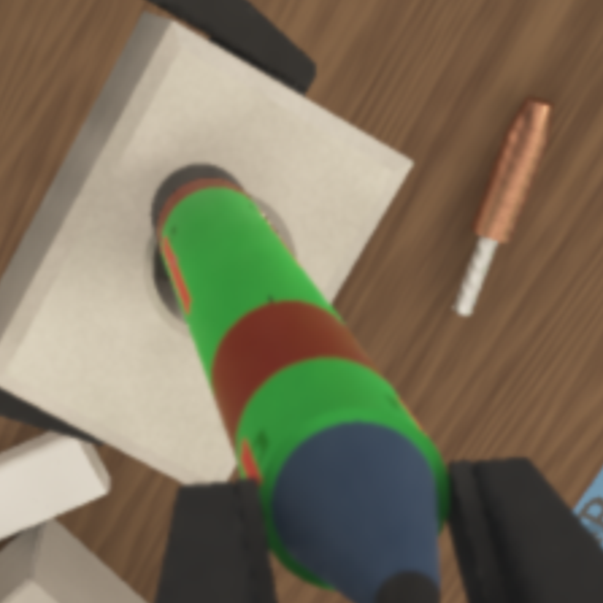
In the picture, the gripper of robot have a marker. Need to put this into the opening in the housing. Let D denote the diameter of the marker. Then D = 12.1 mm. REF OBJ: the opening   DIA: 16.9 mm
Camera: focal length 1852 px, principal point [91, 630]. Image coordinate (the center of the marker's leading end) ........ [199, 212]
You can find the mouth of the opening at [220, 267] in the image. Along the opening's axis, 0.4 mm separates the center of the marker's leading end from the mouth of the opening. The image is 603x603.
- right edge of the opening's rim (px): [286, 266]
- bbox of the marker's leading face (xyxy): [158, 170, 239, 253]
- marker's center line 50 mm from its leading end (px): [239, 288]
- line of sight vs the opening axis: 12 degrees
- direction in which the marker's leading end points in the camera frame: [-0.03, -0.36, 0.93]
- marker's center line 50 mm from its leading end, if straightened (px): [259, 278]
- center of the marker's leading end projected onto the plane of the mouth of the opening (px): [198, 211]
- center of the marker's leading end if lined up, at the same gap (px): [220, 268]

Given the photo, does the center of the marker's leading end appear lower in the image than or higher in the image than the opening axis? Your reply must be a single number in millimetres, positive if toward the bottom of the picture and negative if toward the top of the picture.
-6.9

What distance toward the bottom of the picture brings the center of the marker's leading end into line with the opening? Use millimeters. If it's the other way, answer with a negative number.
6.9

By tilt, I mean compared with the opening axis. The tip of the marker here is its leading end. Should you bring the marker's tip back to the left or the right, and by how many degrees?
The left, 2°

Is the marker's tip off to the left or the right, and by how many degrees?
The right, 2°

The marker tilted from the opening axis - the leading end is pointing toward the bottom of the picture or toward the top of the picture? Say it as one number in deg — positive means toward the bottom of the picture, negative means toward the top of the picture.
-1

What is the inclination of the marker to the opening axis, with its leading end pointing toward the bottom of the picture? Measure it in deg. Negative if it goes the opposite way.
-1
